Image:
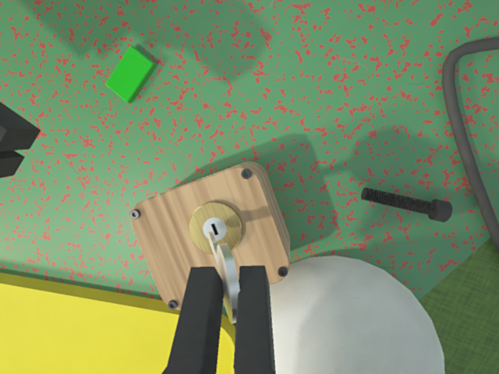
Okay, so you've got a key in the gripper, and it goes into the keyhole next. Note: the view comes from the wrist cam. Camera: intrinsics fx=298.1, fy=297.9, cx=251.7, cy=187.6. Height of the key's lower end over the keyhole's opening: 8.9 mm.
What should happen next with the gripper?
Tilt the key's rear end 22° left and 4° up in the image, pivoting on its leading end. Roll it 16° counterclockwise, as seen from its rear end. Then push it straight in.

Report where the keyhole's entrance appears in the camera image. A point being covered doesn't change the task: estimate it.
[214, 229]

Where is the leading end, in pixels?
[210, 234]

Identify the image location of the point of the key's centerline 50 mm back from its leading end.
[231, 290]

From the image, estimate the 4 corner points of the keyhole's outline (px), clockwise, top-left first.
[210, 224], [214, 222], [218, 234], [215, 235]

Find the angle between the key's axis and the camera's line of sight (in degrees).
22°

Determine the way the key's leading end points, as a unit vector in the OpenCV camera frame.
[-0.27, -0.21, 0.94]

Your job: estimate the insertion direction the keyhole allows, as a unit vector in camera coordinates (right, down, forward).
[0.12, -0.14, 0.98]

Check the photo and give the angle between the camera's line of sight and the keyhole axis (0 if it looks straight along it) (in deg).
21°

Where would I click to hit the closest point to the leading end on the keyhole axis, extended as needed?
[210, 234]

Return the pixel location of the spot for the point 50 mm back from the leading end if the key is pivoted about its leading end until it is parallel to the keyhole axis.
[169, 281]

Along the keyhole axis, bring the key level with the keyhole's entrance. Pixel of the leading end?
[214, 229]
